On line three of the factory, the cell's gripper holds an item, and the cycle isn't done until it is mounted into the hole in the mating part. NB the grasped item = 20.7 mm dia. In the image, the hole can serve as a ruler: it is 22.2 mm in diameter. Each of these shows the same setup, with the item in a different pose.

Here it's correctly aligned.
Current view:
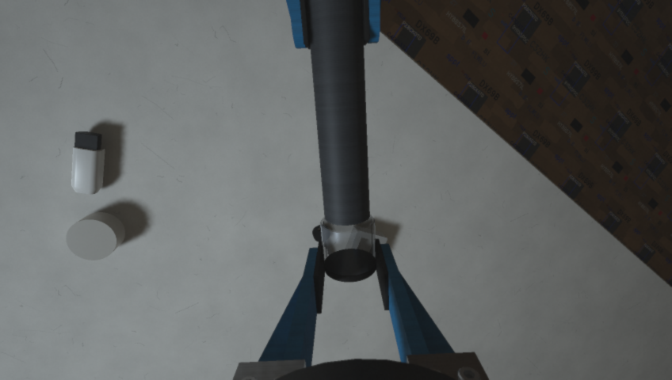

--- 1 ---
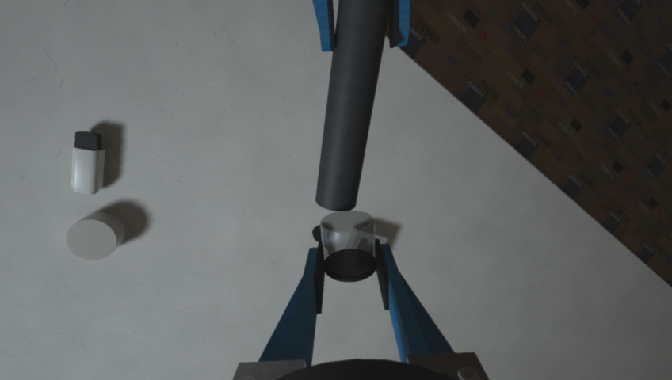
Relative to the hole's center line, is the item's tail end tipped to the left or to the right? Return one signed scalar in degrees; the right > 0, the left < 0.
11.3
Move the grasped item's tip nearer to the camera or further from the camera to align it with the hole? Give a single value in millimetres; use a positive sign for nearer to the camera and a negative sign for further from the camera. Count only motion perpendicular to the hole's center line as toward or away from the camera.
18
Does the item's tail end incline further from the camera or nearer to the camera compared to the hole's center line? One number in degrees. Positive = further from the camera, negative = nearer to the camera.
-5.3
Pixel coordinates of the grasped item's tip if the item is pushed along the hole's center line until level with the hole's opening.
(336, 207)

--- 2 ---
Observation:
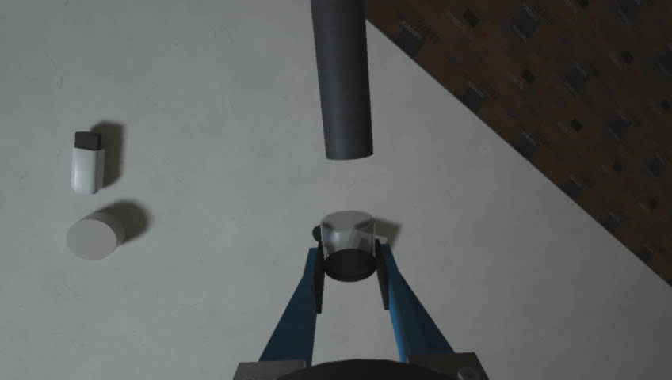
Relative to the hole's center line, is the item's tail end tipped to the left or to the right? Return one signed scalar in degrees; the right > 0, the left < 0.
-1.4
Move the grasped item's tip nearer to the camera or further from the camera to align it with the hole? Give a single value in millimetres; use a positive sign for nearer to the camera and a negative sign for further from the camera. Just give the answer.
3
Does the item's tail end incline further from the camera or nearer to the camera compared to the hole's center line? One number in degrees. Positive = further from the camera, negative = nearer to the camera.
1.6
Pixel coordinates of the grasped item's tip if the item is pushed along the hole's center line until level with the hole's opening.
(353, 217)

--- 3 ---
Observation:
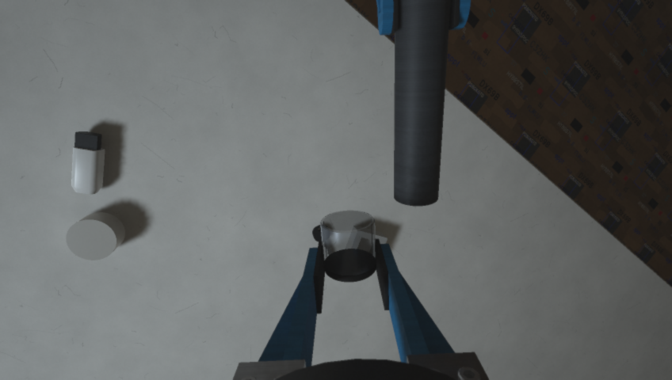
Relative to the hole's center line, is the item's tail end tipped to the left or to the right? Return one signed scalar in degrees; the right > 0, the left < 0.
0.7
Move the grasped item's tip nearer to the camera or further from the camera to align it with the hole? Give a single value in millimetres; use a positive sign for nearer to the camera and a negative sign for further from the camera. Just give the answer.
14
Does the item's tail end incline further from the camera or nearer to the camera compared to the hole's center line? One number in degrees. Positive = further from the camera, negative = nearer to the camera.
-4.0
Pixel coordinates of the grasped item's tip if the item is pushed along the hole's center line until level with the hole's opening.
(415, 207)
